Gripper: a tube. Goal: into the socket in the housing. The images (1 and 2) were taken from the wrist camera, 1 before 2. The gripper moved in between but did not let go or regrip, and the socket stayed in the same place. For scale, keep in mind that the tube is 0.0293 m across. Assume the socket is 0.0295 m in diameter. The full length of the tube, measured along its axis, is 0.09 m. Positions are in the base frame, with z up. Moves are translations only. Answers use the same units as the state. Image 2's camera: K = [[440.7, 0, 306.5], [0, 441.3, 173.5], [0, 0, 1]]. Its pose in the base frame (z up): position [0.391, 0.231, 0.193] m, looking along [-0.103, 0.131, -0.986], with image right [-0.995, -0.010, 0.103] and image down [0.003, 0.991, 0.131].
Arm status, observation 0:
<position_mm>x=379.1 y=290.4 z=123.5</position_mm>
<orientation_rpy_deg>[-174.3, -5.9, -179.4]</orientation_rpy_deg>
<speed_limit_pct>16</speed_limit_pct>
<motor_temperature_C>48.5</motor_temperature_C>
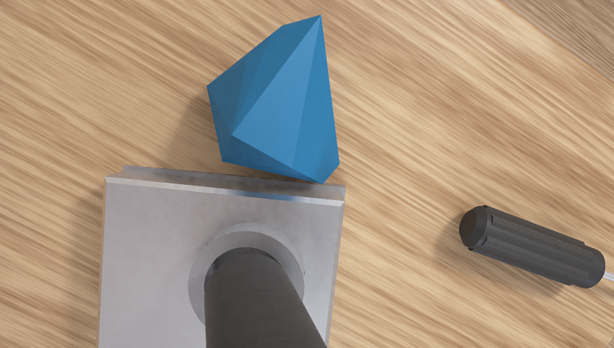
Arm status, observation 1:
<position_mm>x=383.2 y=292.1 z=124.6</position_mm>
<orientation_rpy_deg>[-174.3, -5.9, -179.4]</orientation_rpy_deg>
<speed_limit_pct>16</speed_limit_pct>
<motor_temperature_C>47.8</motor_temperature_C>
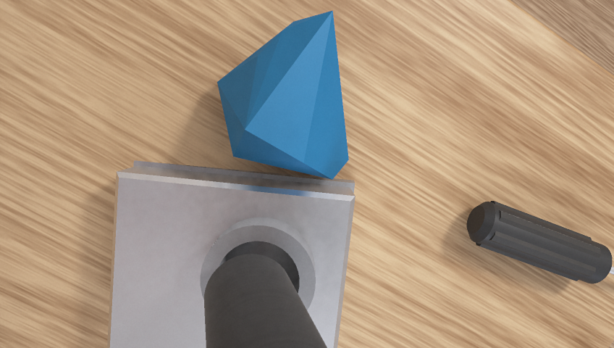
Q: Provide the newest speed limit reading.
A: 16%
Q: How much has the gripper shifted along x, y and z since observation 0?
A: x=4.1 y=1.7 z=1.1
